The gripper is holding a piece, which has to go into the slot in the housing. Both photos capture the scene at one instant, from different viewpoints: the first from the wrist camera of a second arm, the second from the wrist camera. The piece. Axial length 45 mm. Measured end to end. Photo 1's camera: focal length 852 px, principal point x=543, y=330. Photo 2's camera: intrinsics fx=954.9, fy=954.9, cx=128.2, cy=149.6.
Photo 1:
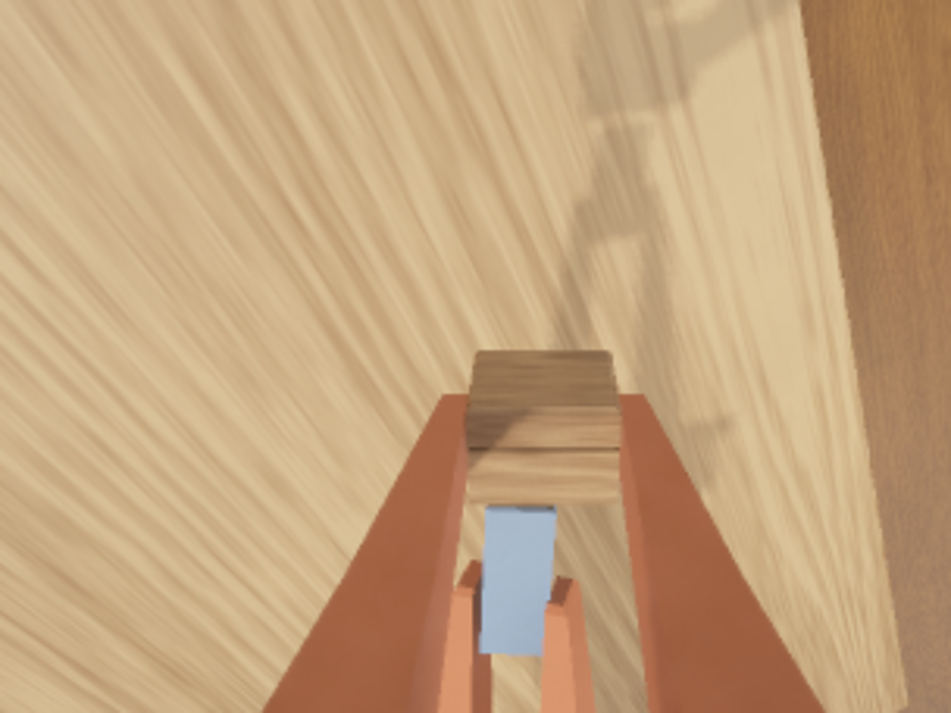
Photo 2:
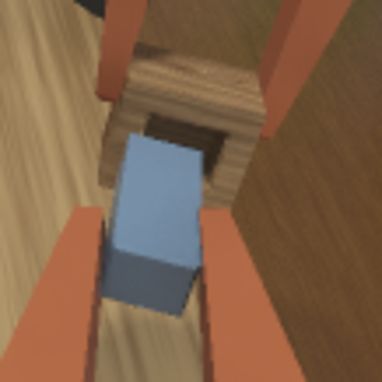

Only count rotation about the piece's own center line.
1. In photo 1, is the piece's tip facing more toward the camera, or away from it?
Toward
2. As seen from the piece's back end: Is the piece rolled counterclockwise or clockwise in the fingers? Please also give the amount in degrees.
Clockwise, 15°
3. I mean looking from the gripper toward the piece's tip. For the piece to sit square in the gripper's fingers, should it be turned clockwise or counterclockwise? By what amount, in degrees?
Counterclockwise, 15°
